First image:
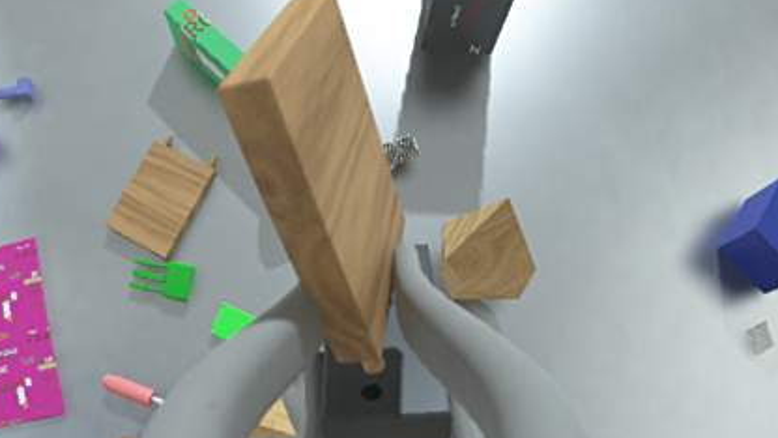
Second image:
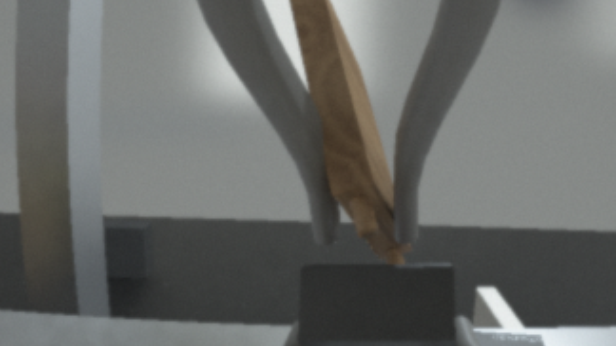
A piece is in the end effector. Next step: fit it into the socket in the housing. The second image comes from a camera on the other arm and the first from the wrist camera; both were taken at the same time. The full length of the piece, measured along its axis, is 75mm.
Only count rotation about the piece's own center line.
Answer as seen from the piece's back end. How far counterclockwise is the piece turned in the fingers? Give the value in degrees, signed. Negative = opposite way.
-10
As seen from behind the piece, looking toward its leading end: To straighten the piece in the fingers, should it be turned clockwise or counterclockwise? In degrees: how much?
counterclockwise, 10°
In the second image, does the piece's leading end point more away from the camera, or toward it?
toward
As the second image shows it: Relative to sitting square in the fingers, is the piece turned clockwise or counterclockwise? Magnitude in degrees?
counterclockwise, 10°
